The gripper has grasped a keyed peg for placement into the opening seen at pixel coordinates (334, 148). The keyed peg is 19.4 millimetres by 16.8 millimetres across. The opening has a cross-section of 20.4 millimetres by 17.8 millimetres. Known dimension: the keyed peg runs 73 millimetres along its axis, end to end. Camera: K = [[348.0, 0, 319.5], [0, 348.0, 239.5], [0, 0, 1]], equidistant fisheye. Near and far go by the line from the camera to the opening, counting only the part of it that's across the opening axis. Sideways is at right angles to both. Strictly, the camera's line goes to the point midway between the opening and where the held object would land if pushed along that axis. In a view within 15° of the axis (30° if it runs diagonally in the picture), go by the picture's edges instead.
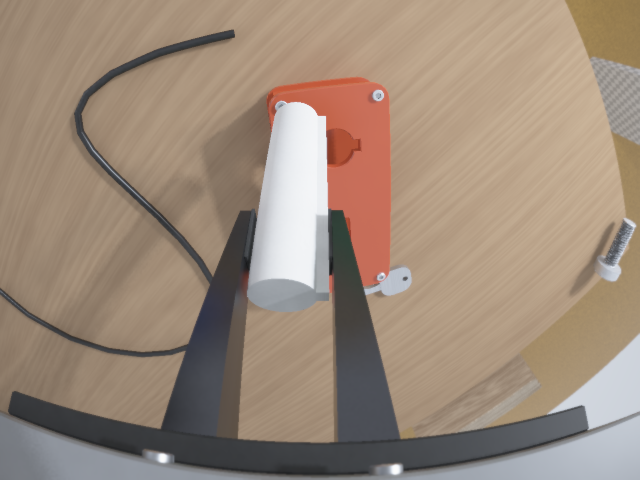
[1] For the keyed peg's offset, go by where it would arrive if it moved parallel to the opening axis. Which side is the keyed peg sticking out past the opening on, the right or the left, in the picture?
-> left

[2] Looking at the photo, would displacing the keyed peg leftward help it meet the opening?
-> No

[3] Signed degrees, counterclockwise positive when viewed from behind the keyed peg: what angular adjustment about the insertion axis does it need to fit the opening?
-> +4

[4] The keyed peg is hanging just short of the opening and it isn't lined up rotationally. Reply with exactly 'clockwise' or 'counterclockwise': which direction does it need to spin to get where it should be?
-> counterclockwise

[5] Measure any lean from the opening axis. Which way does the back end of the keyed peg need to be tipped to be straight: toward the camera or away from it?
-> The back end needs to be tipped toward the camera.

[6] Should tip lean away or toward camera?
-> away

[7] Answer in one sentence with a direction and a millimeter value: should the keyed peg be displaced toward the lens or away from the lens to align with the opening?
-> It should be displaced 23.0 mm away from the lens.

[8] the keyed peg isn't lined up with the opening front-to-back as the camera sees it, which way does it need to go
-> back, away from the camera

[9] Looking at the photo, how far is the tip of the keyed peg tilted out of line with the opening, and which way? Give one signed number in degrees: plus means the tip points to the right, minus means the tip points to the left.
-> 18°

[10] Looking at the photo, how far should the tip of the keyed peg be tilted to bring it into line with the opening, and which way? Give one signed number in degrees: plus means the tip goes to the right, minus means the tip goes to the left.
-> -18°
